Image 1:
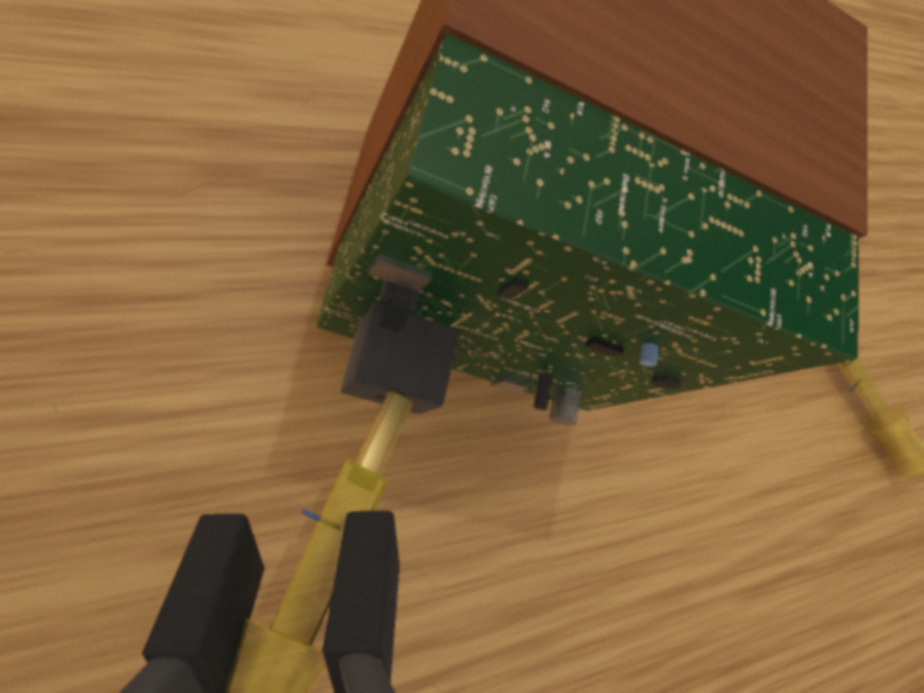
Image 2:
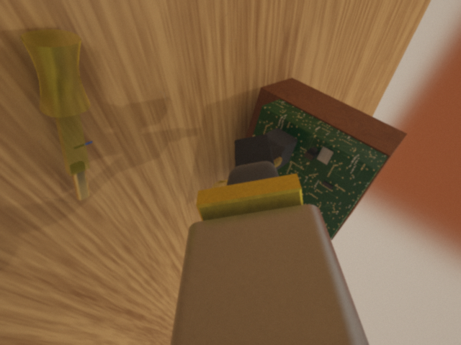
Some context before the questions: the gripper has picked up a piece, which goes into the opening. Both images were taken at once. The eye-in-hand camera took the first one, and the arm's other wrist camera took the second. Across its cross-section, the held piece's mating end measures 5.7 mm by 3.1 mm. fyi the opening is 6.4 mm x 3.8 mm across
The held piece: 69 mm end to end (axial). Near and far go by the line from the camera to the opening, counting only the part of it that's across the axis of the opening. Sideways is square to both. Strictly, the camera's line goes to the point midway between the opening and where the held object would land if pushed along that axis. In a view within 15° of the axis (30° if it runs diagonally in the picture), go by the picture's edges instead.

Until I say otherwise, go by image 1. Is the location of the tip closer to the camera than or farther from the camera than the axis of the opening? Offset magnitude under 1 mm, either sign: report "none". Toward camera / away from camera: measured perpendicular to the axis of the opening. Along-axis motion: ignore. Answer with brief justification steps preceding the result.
Image 1: tip at (400, 397), opening at (389, 399)
Image 2: tip at (279, 161), opening at (268, 153)
Let g be the gap along the axis, d the offset away from image 1's camera, and s the offset to the right in image 1
s ≈ 2.0 mm
In image 1 it looks -0.8 mm out along the axis: 0.98 g + 0.18 d = -0.8
In image 2 it looks 7.2 mm across the axis (down is positive): -0.71 d + 0.71 s = 7.2
Solving: g = 0.7 mm, d = -8.1 mm
So: closer
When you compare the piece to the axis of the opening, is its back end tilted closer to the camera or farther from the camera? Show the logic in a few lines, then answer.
If it were straight, the piece would be seen about 79° from end-on
It's seen about 70° from end-on
Its back end leans 79 - 70 = 9° closer to the camera, so its tip points farther from the camera
So: closer
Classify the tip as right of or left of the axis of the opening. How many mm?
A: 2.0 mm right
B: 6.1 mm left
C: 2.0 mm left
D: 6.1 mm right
A
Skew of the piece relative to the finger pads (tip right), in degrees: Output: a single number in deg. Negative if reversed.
21
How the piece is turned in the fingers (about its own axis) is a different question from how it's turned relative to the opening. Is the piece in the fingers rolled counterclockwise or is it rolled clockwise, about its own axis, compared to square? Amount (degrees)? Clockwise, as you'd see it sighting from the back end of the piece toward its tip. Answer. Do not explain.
25 deg clockwise
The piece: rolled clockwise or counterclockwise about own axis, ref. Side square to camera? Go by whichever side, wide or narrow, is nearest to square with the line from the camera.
clockwise
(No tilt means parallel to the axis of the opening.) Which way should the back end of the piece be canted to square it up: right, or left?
It should be canted right.
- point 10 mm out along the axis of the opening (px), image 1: (378, 445)
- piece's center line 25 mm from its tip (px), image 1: (345, 516)
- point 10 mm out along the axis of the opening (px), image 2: (259, 159)
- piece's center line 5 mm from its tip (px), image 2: (276, 163)
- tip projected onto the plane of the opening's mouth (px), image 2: (279, 160)
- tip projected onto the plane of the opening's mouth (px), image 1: (401, 394)
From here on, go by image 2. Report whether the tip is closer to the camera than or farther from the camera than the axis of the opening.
closer
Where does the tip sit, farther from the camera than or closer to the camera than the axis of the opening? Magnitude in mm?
4.2 mm closer
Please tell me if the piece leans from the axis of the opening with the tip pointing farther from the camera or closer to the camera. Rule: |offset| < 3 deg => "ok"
farther
